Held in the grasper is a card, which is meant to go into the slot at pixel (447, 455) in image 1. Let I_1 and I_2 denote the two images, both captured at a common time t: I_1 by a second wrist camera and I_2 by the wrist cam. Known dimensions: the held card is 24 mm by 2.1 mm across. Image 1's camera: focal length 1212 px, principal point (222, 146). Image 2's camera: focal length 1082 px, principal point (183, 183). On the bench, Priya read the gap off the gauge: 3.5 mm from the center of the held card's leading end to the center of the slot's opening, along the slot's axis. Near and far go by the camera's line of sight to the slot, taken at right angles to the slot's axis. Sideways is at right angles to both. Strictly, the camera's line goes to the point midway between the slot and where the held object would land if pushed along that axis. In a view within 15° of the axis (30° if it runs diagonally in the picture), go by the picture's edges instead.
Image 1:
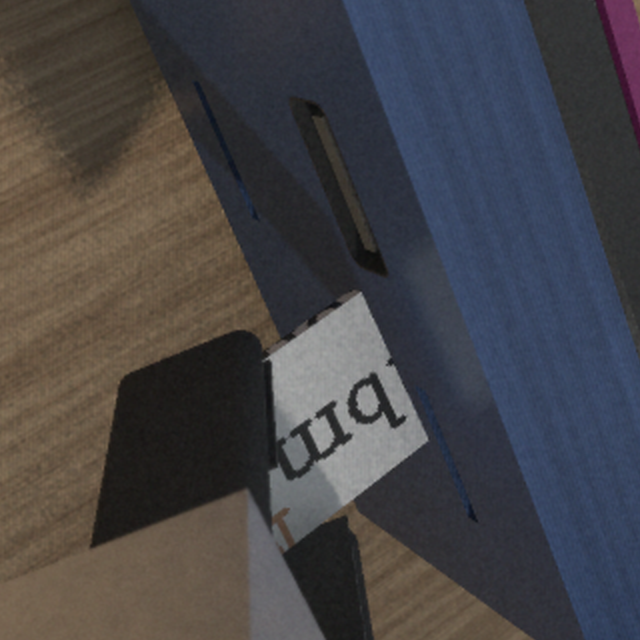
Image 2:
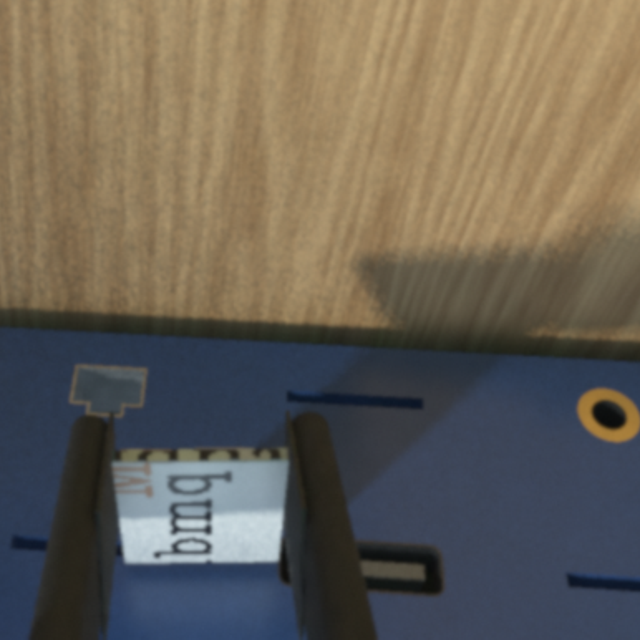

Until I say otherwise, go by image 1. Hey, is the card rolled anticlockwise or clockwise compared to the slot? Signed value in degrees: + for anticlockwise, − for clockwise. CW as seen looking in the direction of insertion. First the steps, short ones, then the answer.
Across its leading end, its midline runs from (357, 289) to (425, 437)
Matched to the slot, that would run from (361, 291) to (420, 435)
So it's rolled about 5° anticlockwise
Answer: 5
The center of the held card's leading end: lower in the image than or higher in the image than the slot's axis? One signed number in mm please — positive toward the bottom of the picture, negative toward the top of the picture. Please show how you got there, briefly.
Leading end at (392, 365), slot at (447, 455)
Gap along the axis ≈ 3.5 mm
Pushed straight in, it lands at (411, 350)
Its miss has a component of 105.2 px toward the top of the picture
Scale that way ≈ 7.54 px/mm
Offset = 105.2 / 7.54 = 14.0 mm
Answer: -14.0
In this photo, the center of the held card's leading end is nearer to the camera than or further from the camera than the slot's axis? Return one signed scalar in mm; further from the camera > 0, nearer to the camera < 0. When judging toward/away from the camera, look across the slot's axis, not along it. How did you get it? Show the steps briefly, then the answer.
Image 1: leading end at (392, 365), slot at (447, 455)
Image 2: leading end at (201, 556), slot at (85, 546)
Let g be the gap along the axis, d the offset away from image 1's camera, and s the offset downward in image 1
s ≈ -14.0 mm
In image 1 it looks -1.6 mm out along the axis: 0.94 g + 0.35 d + 0.01 s = -1.6
In image 2 it looks -5.5 mm out along the axis: 0.43 g + 0.85 d - 0.3 s = -5.5
Solving: g = 3.3 mm, d = -13.1 mm
Answer: -13.1
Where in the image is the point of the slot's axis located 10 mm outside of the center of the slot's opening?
(394, 497)
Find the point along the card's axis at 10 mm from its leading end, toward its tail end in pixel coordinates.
(334, 407)
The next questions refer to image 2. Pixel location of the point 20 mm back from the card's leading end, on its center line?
(200, 496)
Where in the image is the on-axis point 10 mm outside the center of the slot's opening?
(79, 518)
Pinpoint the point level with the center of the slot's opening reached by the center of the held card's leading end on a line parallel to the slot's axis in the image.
(201, 565)
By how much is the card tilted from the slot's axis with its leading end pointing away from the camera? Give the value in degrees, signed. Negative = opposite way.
0
